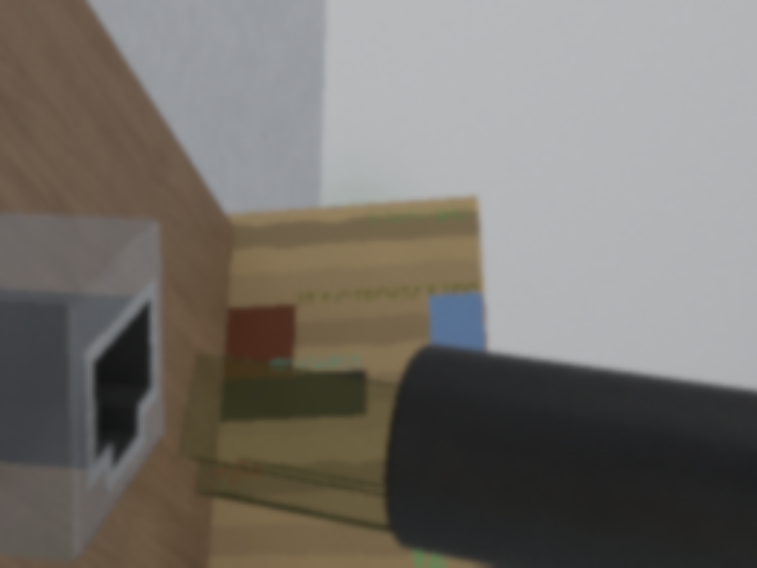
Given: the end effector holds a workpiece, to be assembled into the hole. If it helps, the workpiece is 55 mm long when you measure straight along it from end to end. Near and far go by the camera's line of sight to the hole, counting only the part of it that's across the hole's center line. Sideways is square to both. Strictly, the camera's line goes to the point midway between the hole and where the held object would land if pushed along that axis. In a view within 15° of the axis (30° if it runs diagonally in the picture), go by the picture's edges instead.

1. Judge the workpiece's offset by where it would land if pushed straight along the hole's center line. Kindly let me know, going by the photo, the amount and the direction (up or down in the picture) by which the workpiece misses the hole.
Down, 1.7 mm

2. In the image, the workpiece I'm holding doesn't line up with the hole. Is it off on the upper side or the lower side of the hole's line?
lower

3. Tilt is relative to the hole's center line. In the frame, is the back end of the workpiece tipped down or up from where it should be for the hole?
down

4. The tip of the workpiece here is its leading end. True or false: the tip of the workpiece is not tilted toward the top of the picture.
False

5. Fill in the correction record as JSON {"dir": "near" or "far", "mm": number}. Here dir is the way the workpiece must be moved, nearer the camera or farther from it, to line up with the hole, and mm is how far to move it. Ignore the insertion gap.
{"dir": "far", "mm": 3.5}

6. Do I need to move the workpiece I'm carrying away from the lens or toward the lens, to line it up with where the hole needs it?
I need to move it away from the lens.

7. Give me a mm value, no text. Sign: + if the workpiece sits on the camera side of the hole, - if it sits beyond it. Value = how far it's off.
3.5

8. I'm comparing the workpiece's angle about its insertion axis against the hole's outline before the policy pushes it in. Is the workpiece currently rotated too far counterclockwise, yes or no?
No.

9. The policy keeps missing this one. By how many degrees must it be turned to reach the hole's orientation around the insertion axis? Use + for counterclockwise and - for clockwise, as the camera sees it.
26°

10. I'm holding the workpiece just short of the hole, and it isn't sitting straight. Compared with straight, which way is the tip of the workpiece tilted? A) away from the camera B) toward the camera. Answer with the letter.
A

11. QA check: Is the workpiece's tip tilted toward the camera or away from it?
The tip is tilted 10° away from the camera.

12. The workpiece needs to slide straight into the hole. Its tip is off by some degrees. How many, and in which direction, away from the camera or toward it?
10 degrees, away from the camera.
